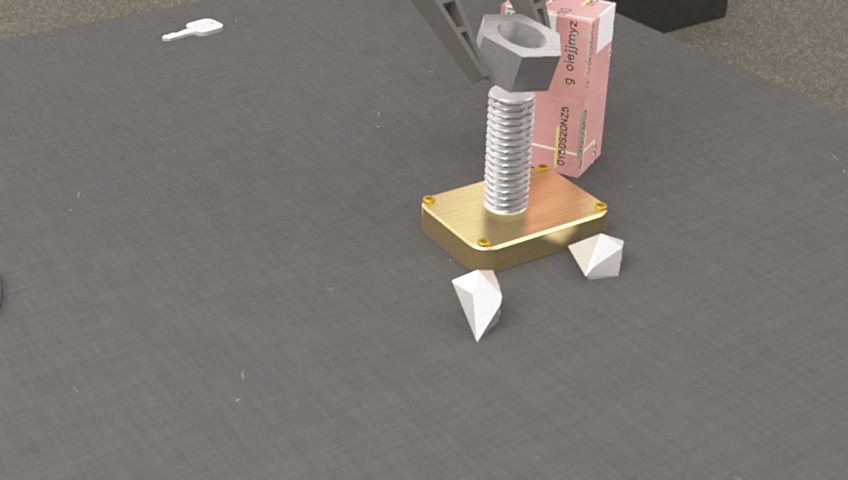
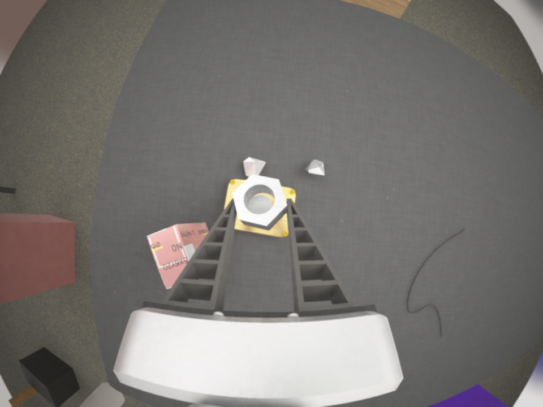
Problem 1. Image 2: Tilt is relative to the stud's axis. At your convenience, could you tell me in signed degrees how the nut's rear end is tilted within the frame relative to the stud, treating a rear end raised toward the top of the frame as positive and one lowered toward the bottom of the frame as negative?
+14°

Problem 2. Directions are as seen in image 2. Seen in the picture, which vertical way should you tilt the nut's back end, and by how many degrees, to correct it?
Down, 14°

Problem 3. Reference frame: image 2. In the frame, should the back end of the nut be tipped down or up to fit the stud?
down

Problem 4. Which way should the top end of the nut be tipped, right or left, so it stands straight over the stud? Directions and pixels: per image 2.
It should be tipped right.

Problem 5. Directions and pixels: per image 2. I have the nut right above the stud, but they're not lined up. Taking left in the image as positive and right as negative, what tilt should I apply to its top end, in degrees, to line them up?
-5°

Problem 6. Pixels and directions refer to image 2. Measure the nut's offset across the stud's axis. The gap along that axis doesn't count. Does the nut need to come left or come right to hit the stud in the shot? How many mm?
Left, 3 mm
